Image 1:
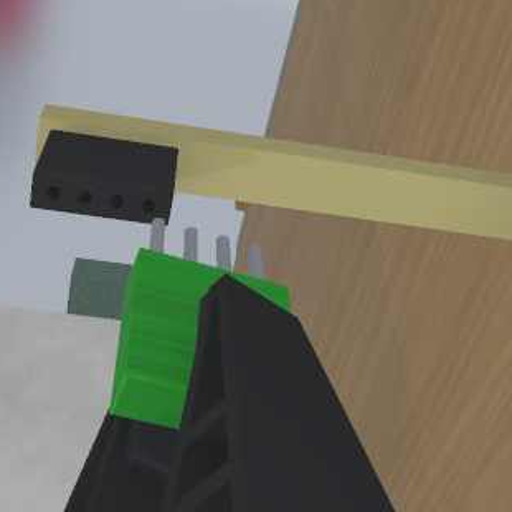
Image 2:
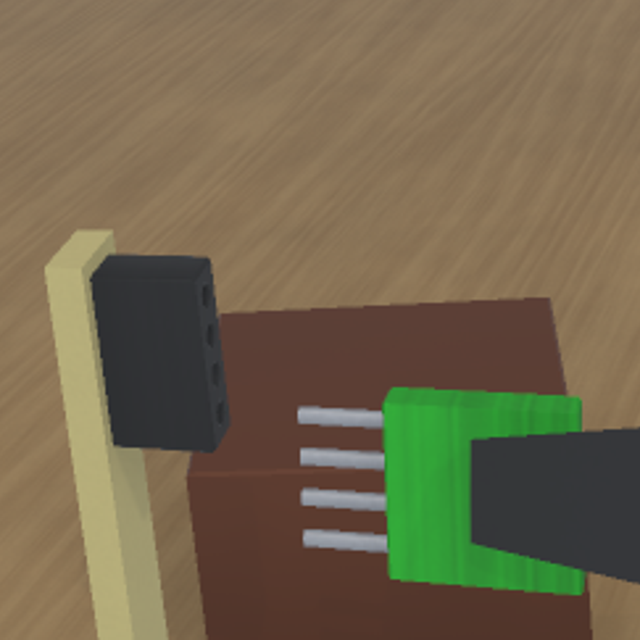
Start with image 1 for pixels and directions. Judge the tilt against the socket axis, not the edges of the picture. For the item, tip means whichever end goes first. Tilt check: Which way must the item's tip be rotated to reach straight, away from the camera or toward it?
The tip must be rotated 2.3° toward the camera.
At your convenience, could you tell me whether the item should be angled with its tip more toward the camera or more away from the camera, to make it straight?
Toward
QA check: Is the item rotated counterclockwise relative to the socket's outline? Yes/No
No
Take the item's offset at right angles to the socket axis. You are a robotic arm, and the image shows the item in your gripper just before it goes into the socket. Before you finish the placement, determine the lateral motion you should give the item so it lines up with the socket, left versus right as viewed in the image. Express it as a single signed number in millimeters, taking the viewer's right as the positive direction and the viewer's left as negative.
-16.9 mm
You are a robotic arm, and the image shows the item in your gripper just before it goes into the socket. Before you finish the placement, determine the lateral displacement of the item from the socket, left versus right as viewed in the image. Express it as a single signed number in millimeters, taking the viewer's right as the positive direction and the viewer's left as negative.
+16.9 mm
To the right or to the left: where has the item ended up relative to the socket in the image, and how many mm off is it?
To the right, 16.9 mm
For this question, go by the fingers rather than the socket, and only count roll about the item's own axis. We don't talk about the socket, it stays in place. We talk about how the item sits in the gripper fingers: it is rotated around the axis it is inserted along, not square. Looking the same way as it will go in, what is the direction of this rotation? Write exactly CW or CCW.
CCW
